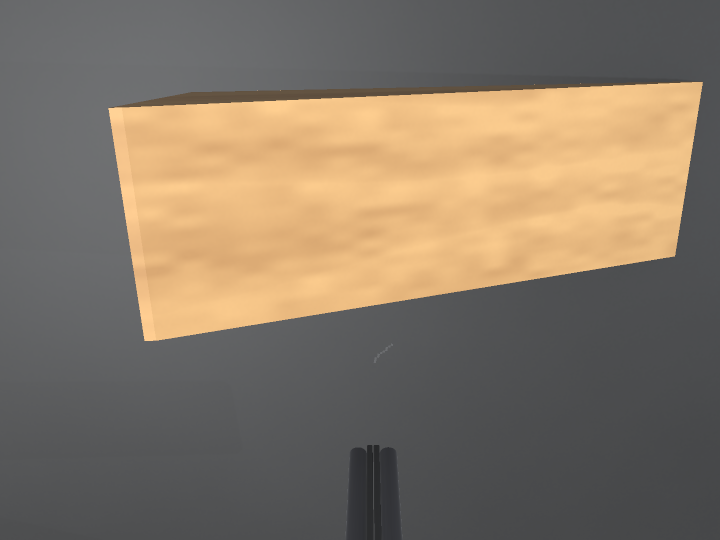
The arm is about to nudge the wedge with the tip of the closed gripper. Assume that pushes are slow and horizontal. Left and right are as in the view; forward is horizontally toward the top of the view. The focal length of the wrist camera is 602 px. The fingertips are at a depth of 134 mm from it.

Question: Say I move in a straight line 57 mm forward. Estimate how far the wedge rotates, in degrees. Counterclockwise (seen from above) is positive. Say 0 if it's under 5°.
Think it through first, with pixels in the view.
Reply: The push goes from (373, 483) to (373, 236).
In the view, it goes mostly up.
The center of mass is at (369, 190). Projected to the push's height, it's at (369, 201).
The push's line passes through the center of mass.
Pushing up, through the center of mass, slides it with almost no turn.
Answer: 0

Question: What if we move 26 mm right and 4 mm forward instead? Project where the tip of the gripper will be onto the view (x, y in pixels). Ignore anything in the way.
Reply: (490, 471)

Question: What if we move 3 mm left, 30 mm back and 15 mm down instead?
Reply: (361, 539)
